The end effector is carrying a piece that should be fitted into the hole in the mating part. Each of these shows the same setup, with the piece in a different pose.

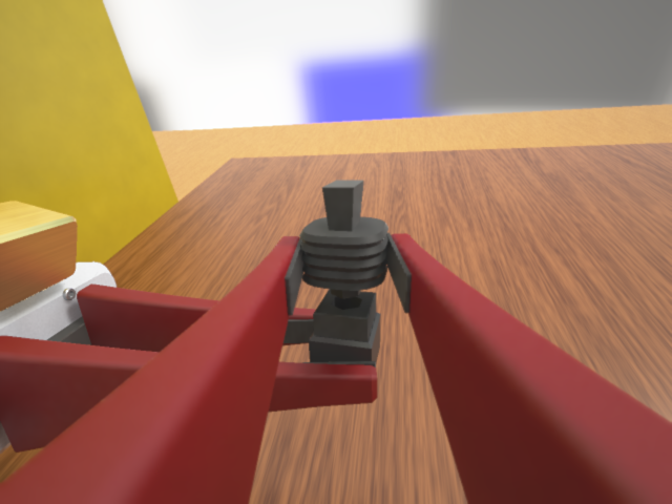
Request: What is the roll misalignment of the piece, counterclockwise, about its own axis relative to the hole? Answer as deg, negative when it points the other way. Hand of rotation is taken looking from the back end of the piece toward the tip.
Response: 0

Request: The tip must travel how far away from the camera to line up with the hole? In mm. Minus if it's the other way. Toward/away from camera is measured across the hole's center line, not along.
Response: -0.1

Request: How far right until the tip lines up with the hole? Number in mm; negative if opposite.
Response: 0.0

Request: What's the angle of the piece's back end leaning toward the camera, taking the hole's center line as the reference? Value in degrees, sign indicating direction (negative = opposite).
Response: 0

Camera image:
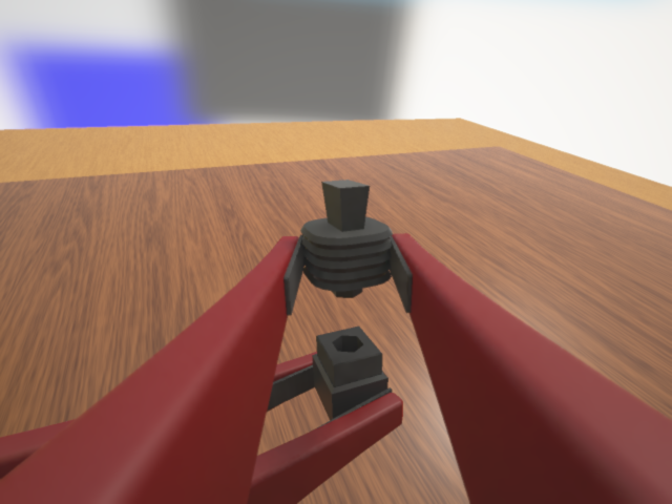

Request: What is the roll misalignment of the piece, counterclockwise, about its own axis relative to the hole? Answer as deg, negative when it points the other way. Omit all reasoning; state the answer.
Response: 0

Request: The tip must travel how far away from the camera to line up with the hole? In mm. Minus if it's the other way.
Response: -0.2

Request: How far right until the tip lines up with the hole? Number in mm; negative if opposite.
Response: 0.1

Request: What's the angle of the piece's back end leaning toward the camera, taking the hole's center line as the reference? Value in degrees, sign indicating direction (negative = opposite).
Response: 0

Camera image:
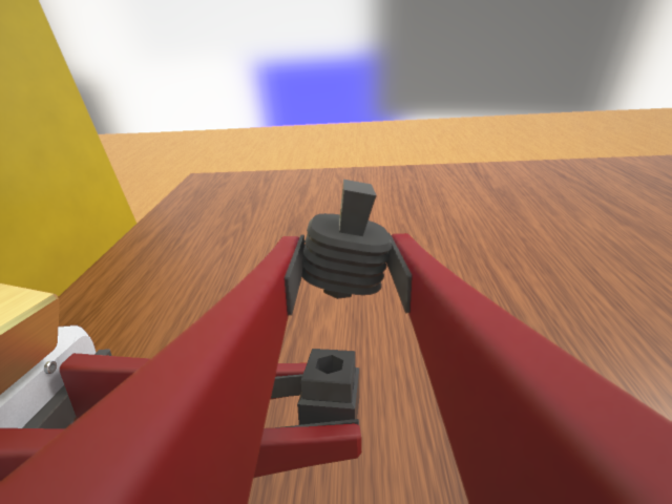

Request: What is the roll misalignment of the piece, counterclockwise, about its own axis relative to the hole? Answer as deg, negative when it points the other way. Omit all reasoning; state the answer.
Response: 7

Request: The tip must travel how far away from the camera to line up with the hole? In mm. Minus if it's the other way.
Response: 2.7

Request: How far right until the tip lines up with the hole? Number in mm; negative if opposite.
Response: -3.5

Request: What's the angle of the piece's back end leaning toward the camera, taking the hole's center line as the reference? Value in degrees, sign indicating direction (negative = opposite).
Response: 4

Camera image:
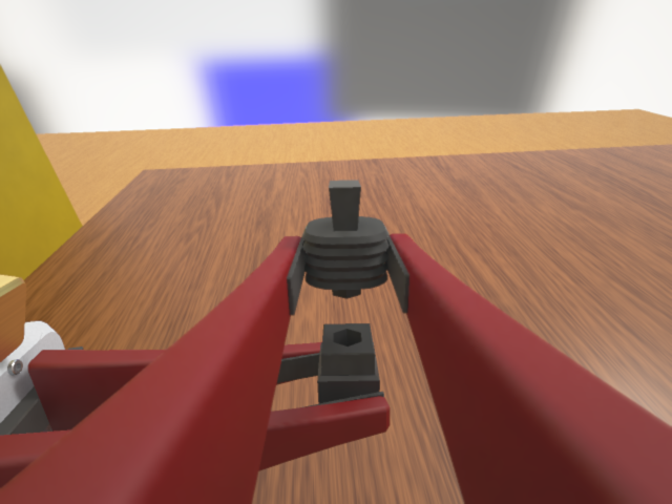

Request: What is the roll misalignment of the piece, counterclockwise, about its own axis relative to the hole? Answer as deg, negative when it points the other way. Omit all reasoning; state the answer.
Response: 0

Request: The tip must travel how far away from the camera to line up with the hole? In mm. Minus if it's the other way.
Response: 0.0

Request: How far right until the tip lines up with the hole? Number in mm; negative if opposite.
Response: 0.0

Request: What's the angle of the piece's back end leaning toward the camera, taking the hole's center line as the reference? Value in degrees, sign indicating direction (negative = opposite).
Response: 0

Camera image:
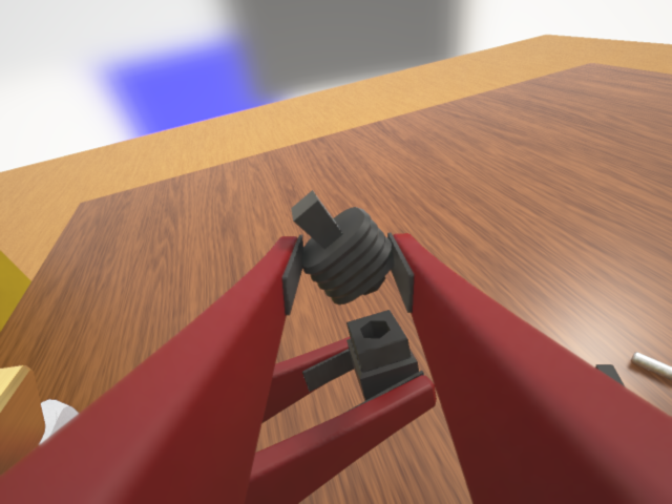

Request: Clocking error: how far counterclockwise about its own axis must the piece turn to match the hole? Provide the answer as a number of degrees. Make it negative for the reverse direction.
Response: 0

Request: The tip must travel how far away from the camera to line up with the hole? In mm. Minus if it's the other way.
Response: -0.2

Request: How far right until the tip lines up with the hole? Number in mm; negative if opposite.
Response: -2.6

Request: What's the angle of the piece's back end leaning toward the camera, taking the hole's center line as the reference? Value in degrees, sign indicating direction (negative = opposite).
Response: 3

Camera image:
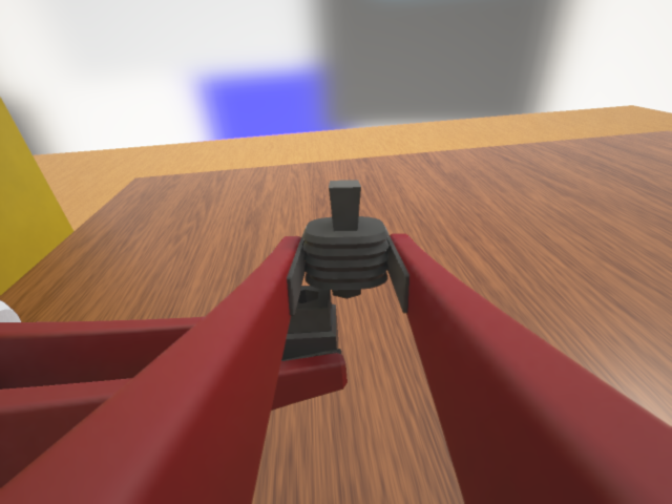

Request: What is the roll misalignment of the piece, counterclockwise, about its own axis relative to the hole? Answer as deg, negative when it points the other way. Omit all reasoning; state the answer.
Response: 0

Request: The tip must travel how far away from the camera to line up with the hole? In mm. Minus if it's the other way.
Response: 2.0

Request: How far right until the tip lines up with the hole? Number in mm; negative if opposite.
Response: -14.1

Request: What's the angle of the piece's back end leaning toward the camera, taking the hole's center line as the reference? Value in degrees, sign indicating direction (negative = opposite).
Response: 2

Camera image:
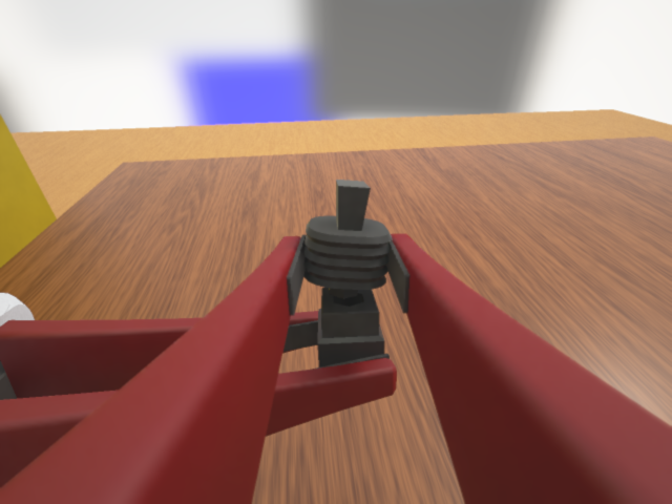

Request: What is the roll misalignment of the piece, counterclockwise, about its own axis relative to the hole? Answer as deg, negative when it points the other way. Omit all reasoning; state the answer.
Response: 0

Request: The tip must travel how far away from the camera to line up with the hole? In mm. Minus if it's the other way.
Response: -2.4

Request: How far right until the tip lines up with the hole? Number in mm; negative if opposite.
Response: 1.8

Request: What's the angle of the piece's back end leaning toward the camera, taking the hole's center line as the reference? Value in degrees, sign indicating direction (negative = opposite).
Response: -1

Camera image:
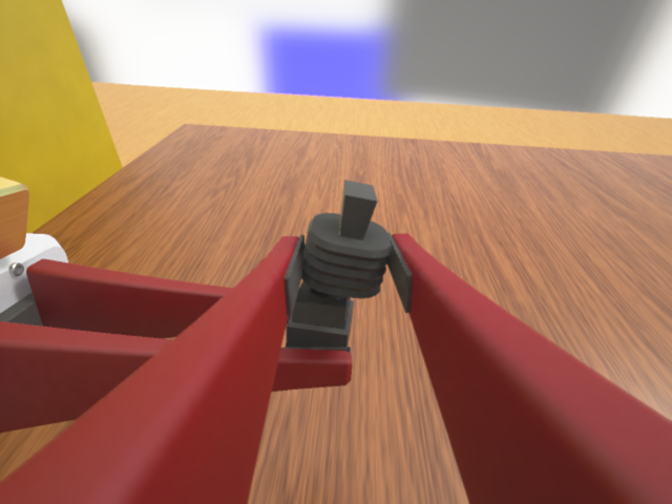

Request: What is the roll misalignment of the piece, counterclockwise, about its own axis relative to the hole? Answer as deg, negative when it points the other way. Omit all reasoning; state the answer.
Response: 7

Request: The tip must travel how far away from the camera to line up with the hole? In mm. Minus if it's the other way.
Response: 2.6

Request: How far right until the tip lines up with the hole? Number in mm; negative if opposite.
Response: -4.2

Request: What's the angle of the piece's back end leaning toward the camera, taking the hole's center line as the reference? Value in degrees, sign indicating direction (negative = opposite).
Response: 4
